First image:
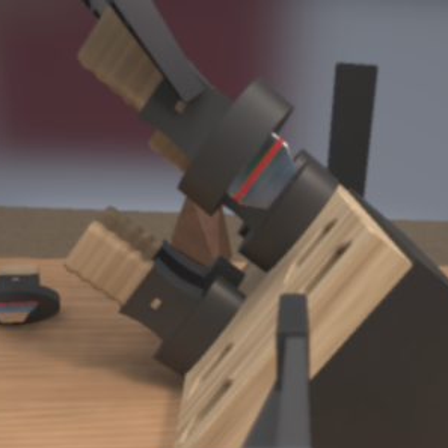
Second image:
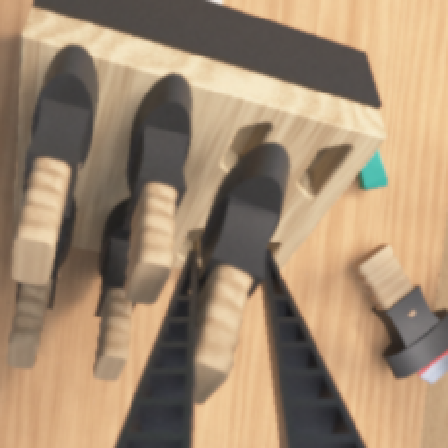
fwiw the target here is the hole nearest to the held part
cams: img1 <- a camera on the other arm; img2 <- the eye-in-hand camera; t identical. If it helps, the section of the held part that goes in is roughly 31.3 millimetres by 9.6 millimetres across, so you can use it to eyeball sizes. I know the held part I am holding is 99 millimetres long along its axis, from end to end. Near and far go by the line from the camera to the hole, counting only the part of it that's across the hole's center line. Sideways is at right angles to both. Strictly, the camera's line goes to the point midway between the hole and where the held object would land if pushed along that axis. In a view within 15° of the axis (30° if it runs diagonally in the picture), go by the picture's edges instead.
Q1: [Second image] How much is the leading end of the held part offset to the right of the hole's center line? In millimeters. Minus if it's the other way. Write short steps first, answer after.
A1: Tip at (254, 170), hole at (243, 150)
Gap along the axis ≈ 25.0 mm
Pushed straight in, it lands at (251, 129)
Its miss has a component of 9.9 px to the right
Scale that way ≈ 2.28 px/mm
Offset = 9.9 / 2.28 = 4.3 mm
So: 4.3
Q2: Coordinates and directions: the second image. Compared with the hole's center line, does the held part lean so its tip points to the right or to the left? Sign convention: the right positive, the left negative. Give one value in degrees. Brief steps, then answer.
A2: Tip at (254, 170)
50 mm back along its center line: (230, 261)
If it were straight, that would be at (262, 270)
The difference has a component of 30.9 px to the left
At about 2.88 px/mm, that's 30.9 / 2.88 = 10.7 mm
Its rear end leans asin(10.7 / 50) = 12° that way, so its tip points to the right
So: 12
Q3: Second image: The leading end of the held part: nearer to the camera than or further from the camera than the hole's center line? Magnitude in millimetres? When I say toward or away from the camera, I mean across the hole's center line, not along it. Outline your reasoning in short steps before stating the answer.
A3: The second image: tip at (254, 170), hole at (243, 150)
The first image: tip at (282, 190), hole at (309, 248)
Let g be the gap along the axis, d the offset away from the second image's camera, and s the offset to the right in the second image
s ≈ 4.3 mm
In the second image it looks 8.1 mm out along the axis: 0.67 g + 0.74 d - 0.01 s = 8.1
In the first image it looks 24.1 mm out along the axis: 0.97 g - 0.07 d - 0.22 s = 24.1
Solving: g = 25.0 mm, d = -11.6 mm
So: 11.6 mm nearer
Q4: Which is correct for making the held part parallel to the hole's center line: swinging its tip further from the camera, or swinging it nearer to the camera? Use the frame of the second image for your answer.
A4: nearer
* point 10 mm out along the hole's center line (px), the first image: (291, 234)
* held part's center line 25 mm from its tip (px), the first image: (237, 151)
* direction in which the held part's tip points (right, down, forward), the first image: [0.77, 0.63, 0.09]
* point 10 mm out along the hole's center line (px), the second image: (244, 166)
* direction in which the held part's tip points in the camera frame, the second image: [0.24, -0.75, 0.61]
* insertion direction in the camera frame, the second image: [0.02, -0.82, 0.57]
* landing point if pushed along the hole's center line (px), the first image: (327, 226)
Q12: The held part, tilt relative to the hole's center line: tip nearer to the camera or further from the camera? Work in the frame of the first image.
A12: nearer
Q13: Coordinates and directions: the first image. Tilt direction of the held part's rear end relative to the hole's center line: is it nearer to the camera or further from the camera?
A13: further
